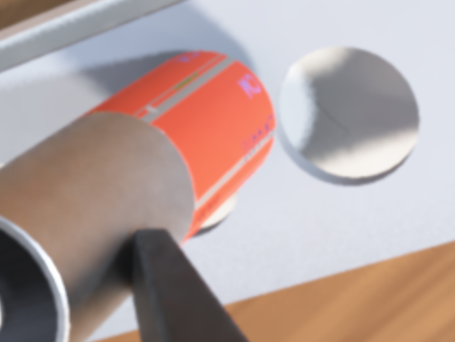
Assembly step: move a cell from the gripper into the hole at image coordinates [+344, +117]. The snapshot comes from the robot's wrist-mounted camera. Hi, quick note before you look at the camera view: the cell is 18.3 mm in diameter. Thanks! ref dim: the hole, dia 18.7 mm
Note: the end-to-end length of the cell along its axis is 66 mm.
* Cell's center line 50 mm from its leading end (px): (45, 248)

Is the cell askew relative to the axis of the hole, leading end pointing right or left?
Right
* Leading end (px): (207, 118)

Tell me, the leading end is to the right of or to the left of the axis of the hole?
Left

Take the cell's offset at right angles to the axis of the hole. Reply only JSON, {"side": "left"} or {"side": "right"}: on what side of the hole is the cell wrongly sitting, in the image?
{"side": "left"}
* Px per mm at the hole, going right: 7.9
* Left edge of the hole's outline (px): (272, 109)
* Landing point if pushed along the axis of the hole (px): (216, 109)

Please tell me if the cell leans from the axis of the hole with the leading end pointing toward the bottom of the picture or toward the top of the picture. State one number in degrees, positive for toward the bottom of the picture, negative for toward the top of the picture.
0
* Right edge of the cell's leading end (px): (276, 127)
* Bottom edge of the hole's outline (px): (340, 185)
